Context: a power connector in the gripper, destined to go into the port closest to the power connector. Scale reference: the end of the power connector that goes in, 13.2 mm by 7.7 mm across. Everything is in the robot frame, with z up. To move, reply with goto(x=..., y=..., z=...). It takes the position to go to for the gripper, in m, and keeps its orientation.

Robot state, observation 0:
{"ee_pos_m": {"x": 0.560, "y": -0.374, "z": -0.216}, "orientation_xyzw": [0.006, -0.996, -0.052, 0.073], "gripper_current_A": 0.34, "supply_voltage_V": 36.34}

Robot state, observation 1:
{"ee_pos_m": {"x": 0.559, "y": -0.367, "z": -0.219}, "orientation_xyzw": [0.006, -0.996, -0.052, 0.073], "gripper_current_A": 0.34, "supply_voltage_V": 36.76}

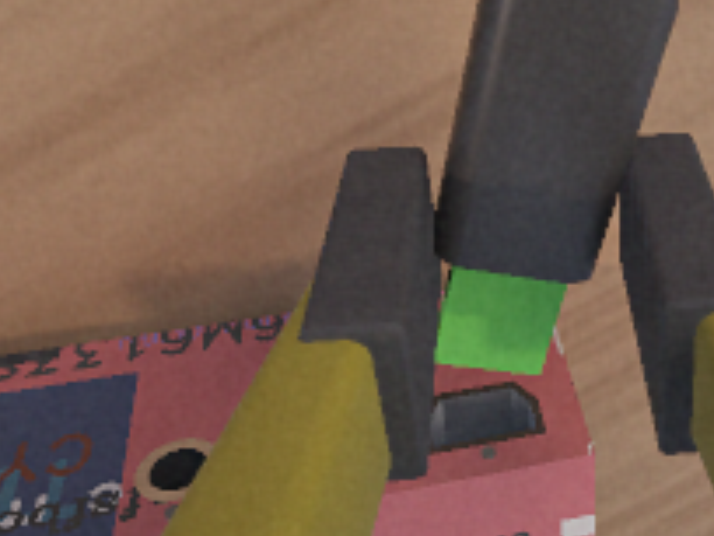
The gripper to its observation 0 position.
goto(x=0.560, y=-0.374, z=-0.216)
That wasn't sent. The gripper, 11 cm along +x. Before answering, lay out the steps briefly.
Now at {"x": 0.559, "y": -0.367, "z": -0.219}
Move by {"x": 0.110, "y": 0.000, "z": 0.000}
x: 0.559 + 0.110 = 0.669
y: -0.367 + 0.000 = -0.367
z: -0.219 + 0.000 = -0.219
So: goto(x=0.669, y=-0.367, z=-0.219)
